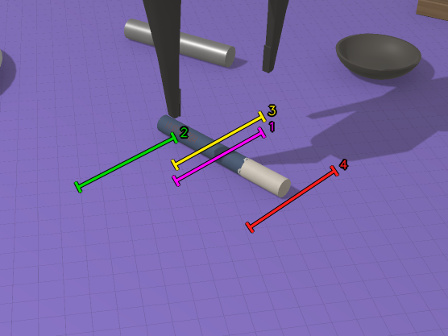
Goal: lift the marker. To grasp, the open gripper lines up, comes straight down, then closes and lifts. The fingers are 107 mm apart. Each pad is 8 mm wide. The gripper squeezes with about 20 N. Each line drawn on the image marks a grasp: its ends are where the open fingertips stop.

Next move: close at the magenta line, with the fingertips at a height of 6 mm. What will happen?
It's held firmly, and lifts cleanly.
